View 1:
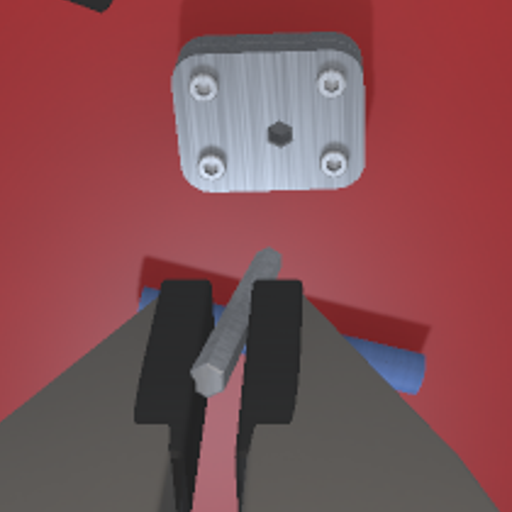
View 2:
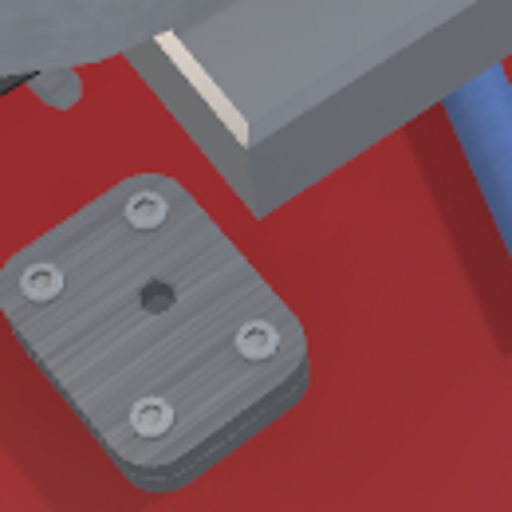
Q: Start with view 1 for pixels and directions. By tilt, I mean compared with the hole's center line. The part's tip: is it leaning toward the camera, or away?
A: away
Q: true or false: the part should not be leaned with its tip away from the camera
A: true
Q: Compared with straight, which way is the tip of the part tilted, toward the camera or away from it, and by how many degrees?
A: Away from the camera, 13.2°
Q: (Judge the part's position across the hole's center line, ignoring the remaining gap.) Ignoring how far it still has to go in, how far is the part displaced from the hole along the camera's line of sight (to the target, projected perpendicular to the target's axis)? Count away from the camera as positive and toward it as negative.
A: -2.7 mm
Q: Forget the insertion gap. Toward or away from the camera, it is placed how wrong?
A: Too much toward the camera
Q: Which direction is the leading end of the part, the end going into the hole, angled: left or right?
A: right
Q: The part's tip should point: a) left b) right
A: a
